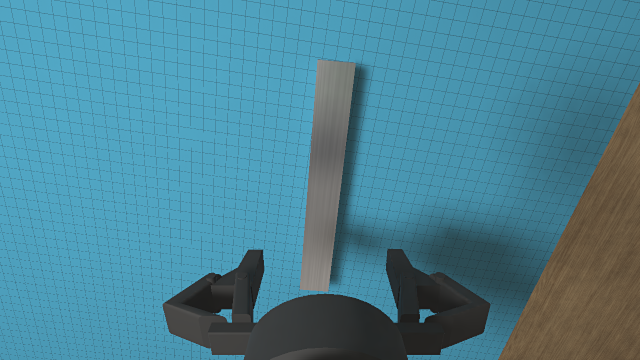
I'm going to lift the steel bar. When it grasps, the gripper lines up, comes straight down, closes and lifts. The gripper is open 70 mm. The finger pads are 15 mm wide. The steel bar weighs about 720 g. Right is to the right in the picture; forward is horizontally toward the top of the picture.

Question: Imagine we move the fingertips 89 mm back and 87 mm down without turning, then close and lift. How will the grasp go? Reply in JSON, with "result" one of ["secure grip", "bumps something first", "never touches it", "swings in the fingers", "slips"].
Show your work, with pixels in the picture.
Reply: Open fingertips: (285, 282) and (361, 282)
Their height above the table: 8 mm
Way in: clear.
The fingers overlap it by 10 mm from their tips.
Width at the pads: 25 mm
Once gripped, the pads press on it head-on.
Weight: about 720 g
Center of mass: (323, 188), 94 mm horizontally from the middle of where it's gripped
That's more twist than the pads can resist.
Answer: {"result": "swings in the fingers"}
